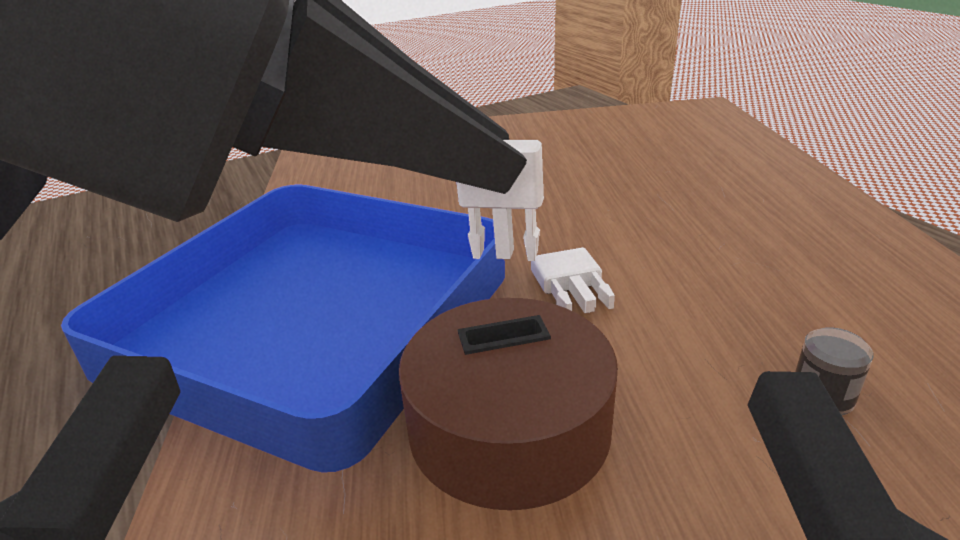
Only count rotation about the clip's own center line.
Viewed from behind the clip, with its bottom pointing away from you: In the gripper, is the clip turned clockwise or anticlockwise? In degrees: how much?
clockwise, 25.9°
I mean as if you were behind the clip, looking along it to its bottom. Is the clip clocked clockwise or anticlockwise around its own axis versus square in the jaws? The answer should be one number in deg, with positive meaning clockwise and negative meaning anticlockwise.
25.9
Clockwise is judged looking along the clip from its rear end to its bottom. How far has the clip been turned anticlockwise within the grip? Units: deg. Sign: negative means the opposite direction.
-25.9
